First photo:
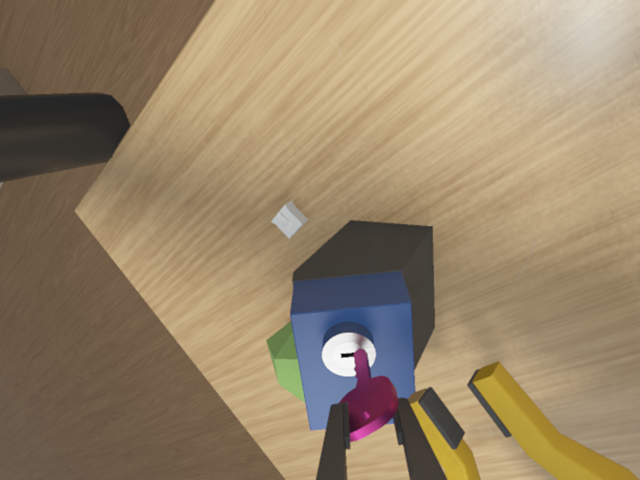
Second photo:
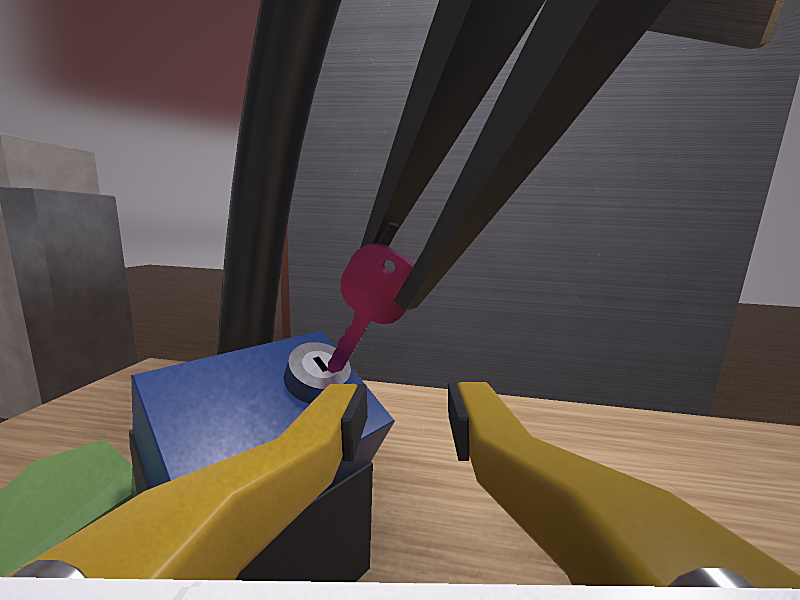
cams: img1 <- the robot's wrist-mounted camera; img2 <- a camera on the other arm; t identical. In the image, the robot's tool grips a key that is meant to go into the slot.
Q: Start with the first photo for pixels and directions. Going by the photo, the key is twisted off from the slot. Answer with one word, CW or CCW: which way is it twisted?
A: CCW

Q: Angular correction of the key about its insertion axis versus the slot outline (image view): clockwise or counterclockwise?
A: clockwise

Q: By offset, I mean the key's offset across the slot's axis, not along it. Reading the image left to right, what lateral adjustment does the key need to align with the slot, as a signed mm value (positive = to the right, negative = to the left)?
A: -4.0 mm

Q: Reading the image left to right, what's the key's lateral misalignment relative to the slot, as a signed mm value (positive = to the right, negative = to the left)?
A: +4.0 mm

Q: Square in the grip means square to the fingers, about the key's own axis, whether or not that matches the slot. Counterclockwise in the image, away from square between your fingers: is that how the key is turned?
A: Yes

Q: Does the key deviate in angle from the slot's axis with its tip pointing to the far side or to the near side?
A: Far side

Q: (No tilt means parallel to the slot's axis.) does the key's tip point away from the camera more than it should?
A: yes

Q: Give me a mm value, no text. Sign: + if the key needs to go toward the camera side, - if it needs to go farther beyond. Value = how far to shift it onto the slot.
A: -1.6

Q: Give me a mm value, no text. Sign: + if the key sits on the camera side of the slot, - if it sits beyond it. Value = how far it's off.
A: 1.6
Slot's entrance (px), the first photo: (348, 355)
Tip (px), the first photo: (358, 351)
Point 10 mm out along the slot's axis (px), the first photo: (350, 371)
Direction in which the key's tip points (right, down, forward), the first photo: [0.02, -0.26, 0.97]
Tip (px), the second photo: (331, 370)
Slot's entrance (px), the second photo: (320, 364)
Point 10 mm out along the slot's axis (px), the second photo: (328, 342)
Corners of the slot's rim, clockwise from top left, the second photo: (312, 358), (318, 356), (329, 370), (322, 372)
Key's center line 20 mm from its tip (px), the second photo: (356, 324)
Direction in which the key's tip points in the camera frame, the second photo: [-0.48, 0.79, 0.38]
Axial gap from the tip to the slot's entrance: 0.4 mm
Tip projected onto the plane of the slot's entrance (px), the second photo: (330, 371)
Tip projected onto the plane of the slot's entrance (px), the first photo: (358, 351)
